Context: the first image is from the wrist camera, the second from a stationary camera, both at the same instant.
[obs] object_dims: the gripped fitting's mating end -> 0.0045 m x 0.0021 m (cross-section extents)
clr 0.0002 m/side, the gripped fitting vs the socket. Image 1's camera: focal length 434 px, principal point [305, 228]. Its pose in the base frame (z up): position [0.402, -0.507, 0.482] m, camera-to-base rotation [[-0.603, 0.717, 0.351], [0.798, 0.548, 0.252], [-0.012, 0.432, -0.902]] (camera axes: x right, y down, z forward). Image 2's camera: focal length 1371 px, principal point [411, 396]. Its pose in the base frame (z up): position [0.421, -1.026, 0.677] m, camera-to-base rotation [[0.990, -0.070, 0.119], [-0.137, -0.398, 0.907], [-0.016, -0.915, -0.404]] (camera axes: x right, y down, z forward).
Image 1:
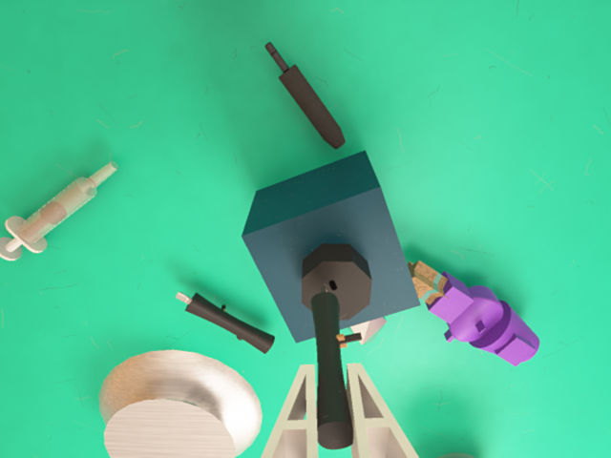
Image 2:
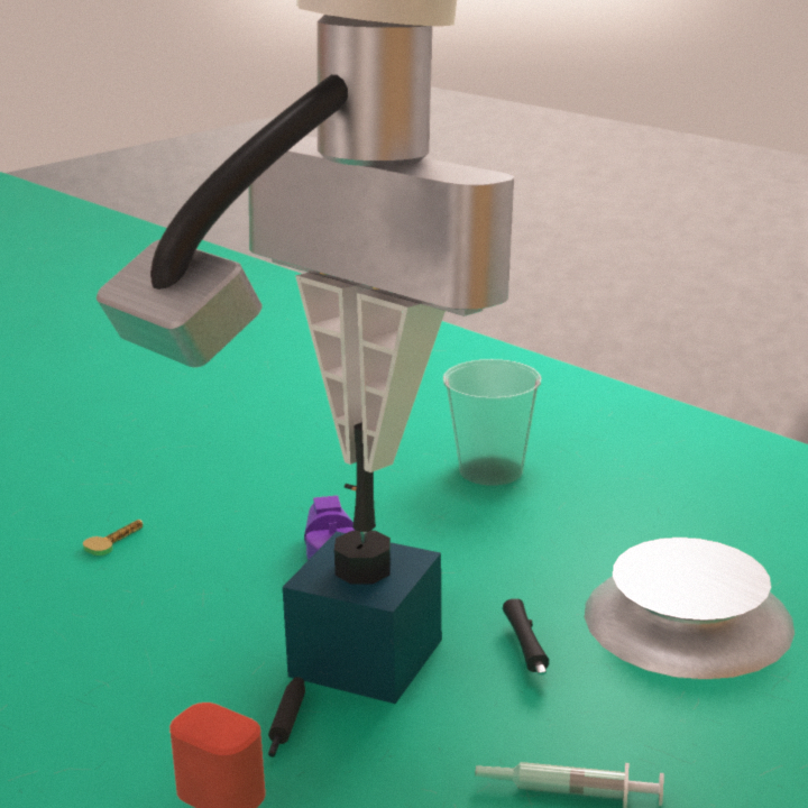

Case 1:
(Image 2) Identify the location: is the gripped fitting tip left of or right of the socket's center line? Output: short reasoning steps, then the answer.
Leading end at [364, 542], socket at [359, 546]
Gap along the axis ≈ 4.0 mm
Pushed straight in, it lands at [364, 549]
Its miss has a component of 4.4 px right
Scale that way ≈ 2.05 px/mm
Offset = 4.4 / 2.05 = 2.1 mm
Final answer: Right
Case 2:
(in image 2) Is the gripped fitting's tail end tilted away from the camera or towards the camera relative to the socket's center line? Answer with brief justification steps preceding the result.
If it were straight, the gripped fitting would be seen about 60° from end-on
It's seen about 64° from end-on
Its tail end leans 64 - 60 = 4° away from the camera, so its leading end points towards the camera
Final answer: Away
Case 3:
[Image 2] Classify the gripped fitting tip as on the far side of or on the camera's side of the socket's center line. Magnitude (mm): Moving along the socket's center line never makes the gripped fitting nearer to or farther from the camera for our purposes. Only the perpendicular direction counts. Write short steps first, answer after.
Image 2: leading end at [364, 542], socket at [359, 546]
Image 1: leading end at [324, 290], socket at [333, 285]
Let g be the gap along the axis, d the offset away from image 2's camera, and s the offset to the right in image 2
s ≈ 2.1 mm
In image 2 it looks 2.0 mm out along the axis: 0.87 g + 0.5 d = 2.0
In image 1 it looks -3.5 mm across the axis (right is positive): 0.67 d - 0.74 s = -3.5
Solving: g = 4.0 mm, d = -2.9 mm
Final answer: 2.9 mm to the camera's side
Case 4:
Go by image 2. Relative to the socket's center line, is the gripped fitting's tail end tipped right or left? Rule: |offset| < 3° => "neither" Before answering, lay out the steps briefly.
Leading end at [364, 542]
30 mm back along its center line: [364, 485]
If it were straight, that would be at [362, 487]
The difference has a component of 2.7 px right
At about 2.09 px/mm, that's 2.7 / 2.09 = 1.3 mm
Its tail end leans asin(1.3 / 30) = 2° that way, so its leading end points left
Final answer: neither
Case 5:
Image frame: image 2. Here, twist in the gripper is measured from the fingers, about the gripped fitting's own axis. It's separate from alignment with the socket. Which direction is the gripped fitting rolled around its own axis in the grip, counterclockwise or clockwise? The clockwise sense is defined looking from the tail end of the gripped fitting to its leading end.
Counterclockwise
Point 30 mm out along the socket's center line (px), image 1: [337, 335]
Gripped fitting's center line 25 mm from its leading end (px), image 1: [327, 337]
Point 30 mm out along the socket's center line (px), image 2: [357, 492]
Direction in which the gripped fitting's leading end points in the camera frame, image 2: [-0.02, 0.94, 0.34]
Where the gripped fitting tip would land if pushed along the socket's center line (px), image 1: [323, 284]
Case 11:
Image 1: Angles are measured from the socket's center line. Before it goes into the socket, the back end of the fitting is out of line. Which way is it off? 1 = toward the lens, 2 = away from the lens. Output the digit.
2
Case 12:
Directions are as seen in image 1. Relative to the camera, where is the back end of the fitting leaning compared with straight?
Away from the camera
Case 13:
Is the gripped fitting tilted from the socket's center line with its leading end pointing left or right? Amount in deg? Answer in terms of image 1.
1° left
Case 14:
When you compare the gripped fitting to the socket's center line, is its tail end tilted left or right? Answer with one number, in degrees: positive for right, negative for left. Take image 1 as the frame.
1
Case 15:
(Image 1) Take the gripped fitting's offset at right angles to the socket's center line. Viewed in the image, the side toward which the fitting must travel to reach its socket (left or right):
Right
